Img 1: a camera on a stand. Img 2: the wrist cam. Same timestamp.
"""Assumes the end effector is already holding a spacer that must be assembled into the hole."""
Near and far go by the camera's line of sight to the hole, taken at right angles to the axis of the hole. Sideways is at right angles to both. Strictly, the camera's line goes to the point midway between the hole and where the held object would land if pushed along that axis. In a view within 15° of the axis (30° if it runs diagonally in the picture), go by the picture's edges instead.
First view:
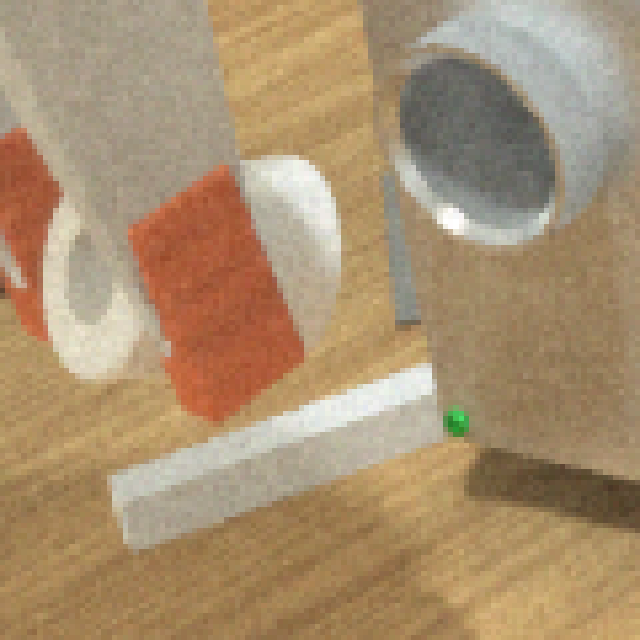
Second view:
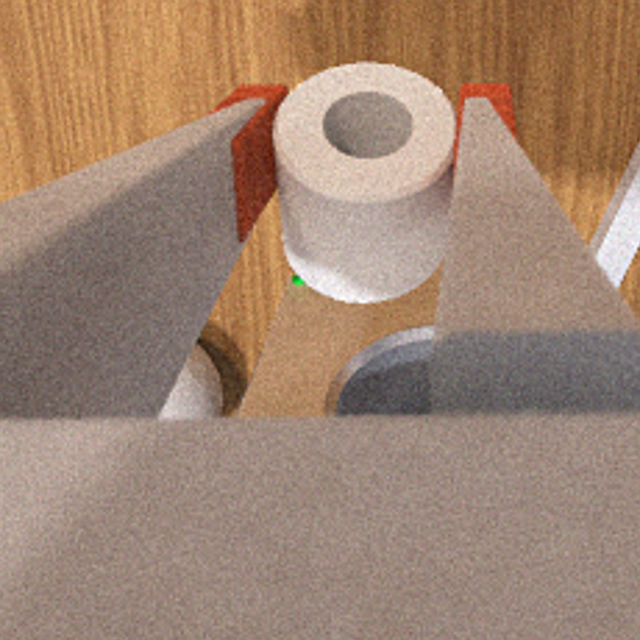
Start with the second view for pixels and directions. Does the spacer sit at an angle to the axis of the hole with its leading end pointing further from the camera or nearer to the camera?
further
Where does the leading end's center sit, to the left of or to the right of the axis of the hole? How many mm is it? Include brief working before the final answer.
Leading end at [366, 230], hole at [407, 381]
Gap along the axis ≈ 38.9 mm
Pushed straight in, it lands at [416, 385]
Its miss has a component of 7.5 px to the right
Scale that way ≈ 4.77 px/mm
Offset = 7.5 / 4.77 = 1.6 mm
Final answer: right, 1.6 mm
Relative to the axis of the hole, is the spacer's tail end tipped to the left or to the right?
right
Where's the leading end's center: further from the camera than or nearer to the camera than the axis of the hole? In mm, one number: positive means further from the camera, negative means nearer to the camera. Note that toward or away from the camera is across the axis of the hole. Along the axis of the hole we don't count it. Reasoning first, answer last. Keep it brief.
The second view: leading end at [366, 230], hole at [407, 381]
The first view: leading end at [286, 260], hole at [467, 149]
Let g be the gap along the axis, d the offset away from the second view's camera, and s the offset to the right in the second view
s ≈ 1.6 mm
In the second view it looks 29.6 mm out along the axis: 0.8 g + 0.6 d = 29.6
In the first view it looks -2.7 mm across the axis (down is positive): 0.94 d - 0.33 s = -2.7
Solving: g = 38.7 mm, d = -2.3 mm
Final answer: -2.3
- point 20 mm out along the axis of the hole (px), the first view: [383, 211]
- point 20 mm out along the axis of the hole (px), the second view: [382, 305]
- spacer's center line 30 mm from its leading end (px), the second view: [368, 130]
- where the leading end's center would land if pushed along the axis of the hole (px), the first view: [456, 138]
